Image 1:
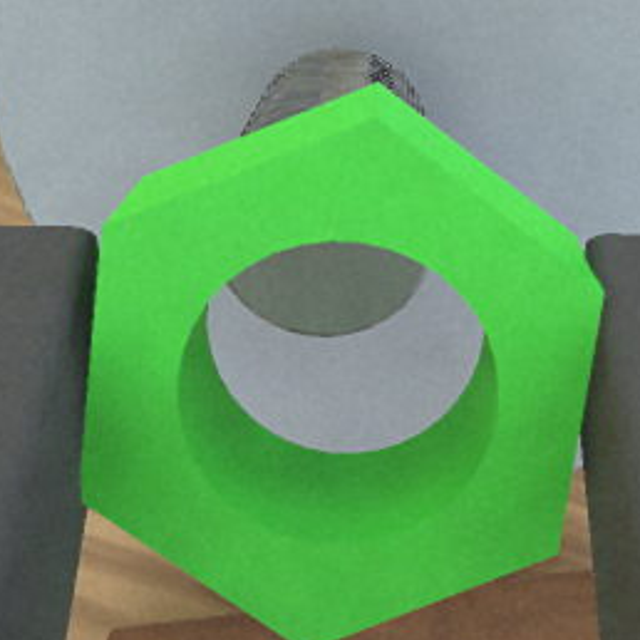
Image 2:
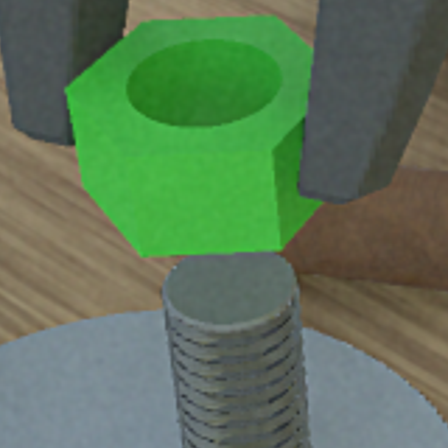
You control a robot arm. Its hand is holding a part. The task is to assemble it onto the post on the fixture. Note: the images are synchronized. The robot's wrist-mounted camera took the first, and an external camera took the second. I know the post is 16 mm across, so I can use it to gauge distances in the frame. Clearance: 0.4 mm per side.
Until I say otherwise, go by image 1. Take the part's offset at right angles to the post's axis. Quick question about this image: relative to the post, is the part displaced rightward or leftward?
It's displaced rightward.
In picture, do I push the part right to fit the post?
No
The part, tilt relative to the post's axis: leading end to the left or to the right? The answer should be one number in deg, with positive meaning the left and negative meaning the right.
0
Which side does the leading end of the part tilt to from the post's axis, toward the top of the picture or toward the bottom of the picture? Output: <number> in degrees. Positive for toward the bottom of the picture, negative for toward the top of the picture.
1
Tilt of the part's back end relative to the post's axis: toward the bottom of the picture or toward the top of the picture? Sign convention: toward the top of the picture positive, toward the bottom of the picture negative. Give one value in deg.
1
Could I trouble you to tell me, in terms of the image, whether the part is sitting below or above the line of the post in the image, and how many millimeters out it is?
Below, 3 mm
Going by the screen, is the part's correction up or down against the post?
The correction is up on the screen.
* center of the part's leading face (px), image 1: (346,323)
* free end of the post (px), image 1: (323,230)
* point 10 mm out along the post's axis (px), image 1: (316,268)
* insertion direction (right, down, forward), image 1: [-0.07, -0.28, 0.96]
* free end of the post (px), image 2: (229,282)
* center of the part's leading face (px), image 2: (216,182)
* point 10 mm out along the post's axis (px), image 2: (222,214)
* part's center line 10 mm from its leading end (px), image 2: (207,109)
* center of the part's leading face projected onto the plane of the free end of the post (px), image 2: (225,263)
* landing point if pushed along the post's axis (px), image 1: (351,272)
